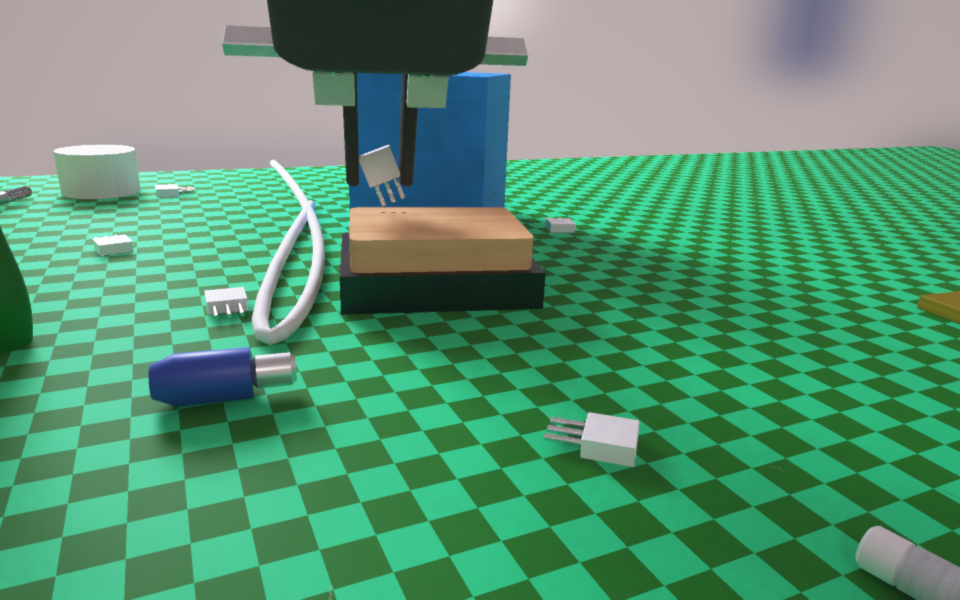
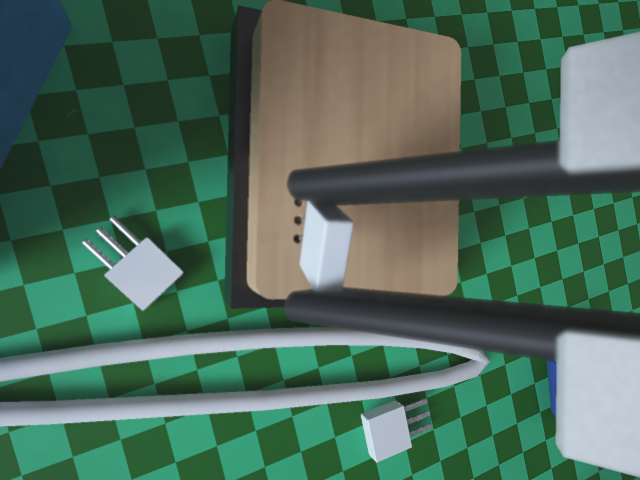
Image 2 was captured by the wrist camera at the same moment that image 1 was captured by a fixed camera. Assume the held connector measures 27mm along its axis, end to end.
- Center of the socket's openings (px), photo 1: (393, 212)
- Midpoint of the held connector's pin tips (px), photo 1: (393, 201)
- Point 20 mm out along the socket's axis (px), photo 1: (393, 172)
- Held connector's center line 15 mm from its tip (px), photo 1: (382, 173)
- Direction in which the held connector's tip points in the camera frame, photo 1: [0.33, 0.88, 0.35]
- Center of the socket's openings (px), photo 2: (298, 220)
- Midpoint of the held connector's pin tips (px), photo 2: (304, 219)
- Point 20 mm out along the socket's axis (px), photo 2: (322, 215)
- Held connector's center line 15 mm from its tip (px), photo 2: (319, 239)
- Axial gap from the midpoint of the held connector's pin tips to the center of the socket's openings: 5.4 mm
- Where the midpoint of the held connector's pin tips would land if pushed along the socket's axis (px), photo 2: (299, 220)
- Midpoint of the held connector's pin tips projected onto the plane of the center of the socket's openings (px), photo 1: (393, 212)
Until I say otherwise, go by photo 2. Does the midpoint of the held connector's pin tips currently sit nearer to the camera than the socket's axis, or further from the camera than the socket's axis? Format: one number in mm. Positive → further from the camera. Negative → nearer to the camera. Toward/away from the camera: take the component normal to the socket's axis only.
0.1
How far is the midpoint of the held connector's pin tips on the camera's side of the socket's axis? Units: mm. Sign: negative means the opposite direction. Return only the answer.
-0.1
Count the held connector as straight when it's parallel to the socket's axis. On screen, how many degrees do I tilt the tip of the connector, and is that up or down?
20°, down
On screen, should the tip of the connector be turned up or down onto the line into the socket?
down
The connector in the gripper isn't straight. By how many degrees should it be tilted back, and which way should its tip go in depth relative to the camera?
7°, tip toward the camera
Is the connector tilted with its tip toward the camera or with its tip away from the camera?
It's tilted 7° with its tip away from the camera.
